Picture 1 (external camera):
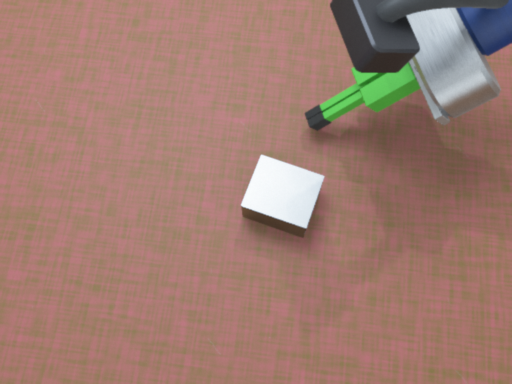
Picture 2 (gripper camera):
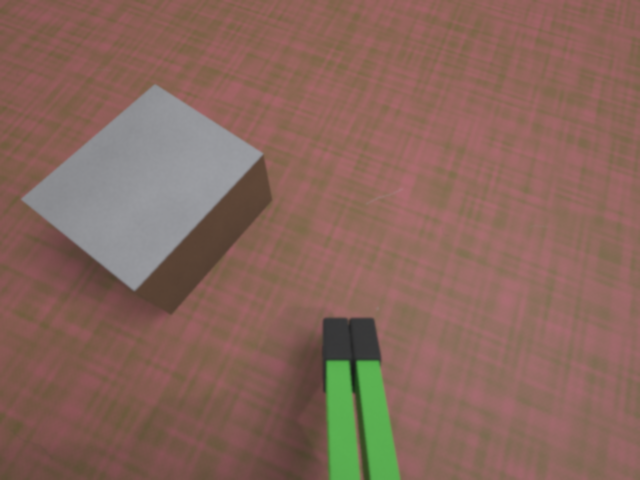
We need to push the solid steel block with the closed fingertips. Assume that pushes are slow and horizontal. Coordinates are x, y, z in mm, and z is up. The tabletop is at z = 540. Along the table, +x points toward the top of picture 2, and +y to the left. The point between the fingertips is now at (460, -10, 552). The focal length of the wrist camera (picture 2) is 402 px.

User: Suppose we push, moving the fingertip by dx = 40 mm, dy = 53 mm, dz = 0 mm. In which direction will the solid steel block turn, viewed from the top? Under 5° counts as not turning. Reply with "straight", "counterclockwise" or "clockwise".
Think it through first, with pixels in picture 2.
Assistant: The push goes from (347, 335) to (181, 211).
In picture 2, it goes mostly left.
The center of mass is at (163, 199). Projected to the push's height, it's at (165, 203).
The push's line passes through the center of mass.
Pushing left, through the center of mass, slides it with almost no turn.
Answer: straight

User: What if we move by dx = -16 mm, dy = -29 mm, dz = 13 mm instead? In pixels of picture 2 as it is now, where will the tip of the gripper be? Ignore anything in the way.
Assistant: (469, 391)

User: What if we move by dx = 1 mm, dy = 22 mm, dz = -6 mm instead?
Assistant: (274, 333)

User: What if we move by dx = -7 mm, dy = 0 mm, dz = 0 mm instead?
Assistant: (348, 358)
